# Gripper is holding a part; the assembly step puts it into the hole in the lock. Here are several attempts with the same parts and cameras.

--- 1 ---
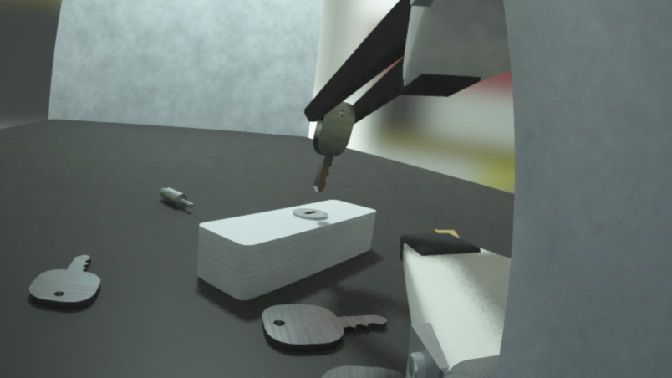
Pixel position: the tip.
(318, 191)
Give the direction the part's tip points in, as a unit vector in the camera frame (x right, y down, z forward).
[-0.24, 0.95, 0.20]

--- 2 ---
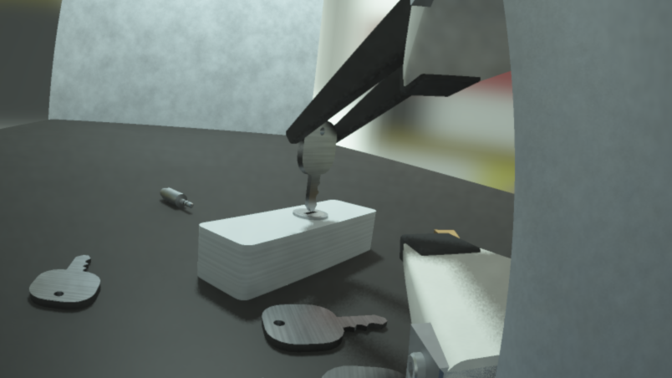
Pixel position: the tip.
(310, 210)
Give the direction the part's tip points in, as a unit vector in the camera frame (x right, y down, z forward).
[-0.11, 0.99, 0.13]
